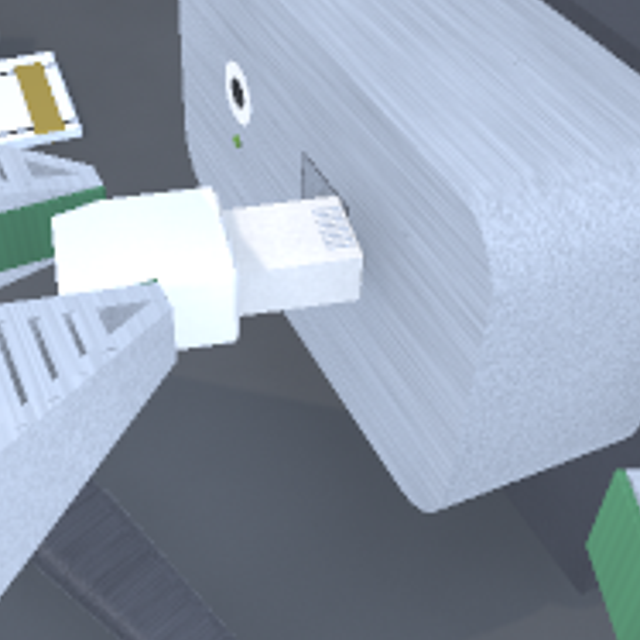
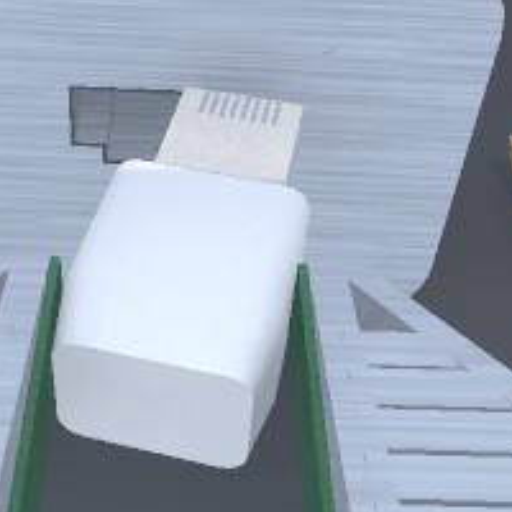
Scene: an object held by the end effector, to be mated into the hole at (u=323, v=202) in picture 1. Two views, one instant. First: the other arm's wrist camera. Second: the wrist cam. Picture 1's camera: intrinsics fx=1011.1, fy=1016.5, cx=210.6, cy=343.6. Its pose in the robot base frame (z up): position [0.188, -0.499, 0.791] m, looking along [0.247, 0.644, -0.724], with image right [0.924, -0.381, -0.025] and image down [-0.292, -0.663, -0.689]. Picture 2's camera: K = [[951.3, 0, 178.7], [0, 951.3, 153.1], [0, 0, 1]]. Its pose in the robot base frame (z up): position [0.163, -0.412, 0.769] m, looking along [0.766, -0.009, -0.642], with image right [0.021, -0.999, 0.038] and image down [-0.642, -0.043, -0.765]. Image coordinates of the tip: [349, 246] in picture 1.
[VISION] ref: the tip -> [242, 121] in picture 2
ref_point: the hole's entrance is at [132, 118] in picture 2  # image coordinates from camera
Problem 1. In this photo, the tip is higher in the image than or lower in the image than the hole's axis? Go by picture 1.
lower
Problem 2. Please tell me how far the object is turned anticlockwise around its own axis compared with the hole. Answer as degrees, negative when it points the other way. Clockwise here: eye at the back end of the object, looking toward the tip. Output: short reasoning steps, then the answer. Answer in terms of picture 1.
Across its tip, its midline runs from [347, 274] to [352, 217]
Matched to the hole, that would run from [346, 274] to [352, 218]
So it's rolled about 1° anticlockwise
=> 1
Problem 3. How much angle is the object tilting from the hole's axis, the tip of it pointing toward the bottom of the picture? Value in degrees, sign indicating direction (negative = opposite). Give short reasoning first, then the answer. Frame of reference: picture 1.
Tip at [349, 246]
30 mm back along its center line: [101, 279]
If it were straight, that would be at [113, 318]
The difference has a component of 40.8 px toward the top of the picture
At about 8.76 px/mm, that's 40.8 / 8.76 = 4.7 mm
Its back end leans asin(4.7 / 30) = 9° that way, so its tip points toward the bottom of the picture
=> 9
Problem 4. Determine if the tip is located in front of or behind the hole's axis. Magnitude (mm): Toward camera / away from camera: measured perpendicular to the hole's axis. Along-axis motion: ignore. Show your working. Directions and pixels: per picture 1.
Picture 1: tip at [349, 246], hole at [323, 202]
Picture 2: tip at [242, 121], hole at [132, 118]
Let g be the gap along the axis, d the offset away from picture 1's camera, and s the offset downward in picture 1
s ≈ 6.2 mm
In picture 1 it looks -1.6 mm out along the axis: 0.92 g + 0.38 d - 0.01 s = -1.6
In picture 2 it looks 10.9 mm across the axis (right is positive): -0.67 d + 0.74 s = 10.9
Solving: g = 2.2 mm, d = -9.4 mm
=> in front, 9.4 mm
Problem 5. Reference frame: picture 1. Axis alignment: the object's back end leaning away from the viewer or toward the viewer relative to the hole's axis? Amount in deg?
away, 9°
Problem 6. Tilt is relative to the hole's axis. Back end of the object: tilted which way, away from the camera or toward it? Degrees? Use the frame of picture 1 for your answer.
Away from the camera, 9°
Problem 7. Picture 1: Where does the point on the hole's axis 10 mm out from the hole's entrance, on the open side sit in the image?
[253, 223]
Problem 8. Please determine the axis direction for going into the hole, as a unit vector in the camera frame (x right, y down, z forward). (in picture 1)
[0.92, -0.29, 0.25]
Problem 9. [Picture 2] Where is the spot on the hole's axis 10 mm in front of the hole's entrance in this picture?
[125, 184]
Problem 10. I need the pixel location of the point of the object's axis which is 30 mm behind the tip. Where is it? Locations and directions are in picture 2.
[167, 356]
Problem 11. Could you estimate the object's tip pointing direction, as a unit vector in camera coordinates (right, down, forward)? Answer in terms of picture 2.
[0.24, -0.61, 0.75]
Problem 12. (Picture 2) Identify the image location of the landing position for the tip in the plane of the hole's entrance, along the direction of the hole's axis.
[241, 107]
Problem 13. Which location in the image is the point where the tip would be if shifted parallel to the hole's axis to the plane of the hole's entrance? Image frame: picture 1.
[366, 241]
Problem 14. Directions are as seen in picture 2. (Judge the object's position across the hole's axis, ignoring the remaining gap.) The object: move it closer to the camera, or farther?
Farther
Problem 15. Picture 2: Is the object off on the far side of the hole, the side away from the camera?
No
